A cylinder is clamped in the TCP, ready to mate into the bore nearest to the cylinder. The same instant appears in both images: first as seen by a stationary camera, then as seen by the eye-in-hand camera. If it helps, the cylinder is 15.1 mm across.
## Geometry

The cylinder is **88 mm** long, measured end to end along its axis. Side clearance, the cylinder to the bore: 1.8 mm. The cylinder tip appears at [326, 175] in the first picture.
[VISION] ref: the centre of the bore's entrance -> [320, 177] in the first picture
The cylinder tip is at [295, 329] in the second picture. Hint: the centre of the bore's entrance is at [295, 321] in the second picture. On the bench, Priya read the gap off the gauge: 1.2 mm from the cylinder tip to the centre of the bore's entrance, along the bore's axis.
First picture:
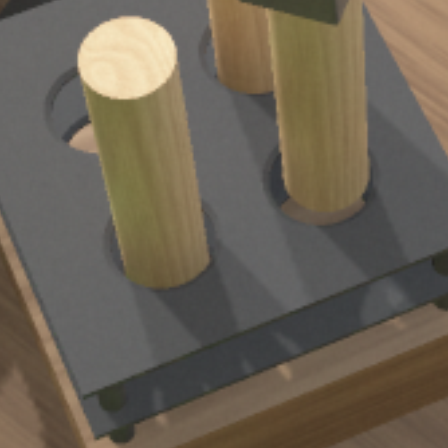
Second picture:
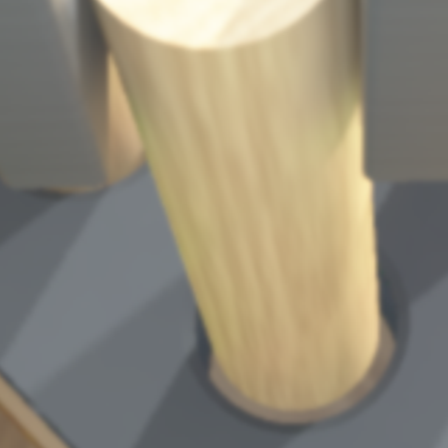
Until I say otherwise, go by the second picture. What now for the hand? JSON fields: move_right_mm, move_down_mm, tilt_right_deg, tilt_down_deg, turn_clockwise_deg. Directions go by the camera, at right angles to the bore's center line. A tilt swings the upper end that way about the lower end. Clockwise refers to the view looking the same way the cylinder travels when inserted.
{"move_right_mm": 0.0, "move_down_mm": -1.0, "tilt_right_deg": 0, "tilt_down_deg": 0, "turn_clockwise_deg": 0}
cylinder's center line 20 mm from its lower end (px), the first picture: [322, 115]
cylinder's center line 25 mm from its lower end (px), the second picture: [279, 250]
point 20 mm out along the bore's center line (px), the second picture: [283, 260]
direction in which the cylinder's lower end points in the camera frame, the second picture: [0.03, 0.15, 0.99]
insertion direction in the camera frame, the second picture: [0.03, 0.15, 0.99]
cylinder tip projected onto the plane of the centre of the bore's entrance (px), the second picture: [295, 332]
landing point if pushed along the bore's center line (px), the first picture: [326, 178]
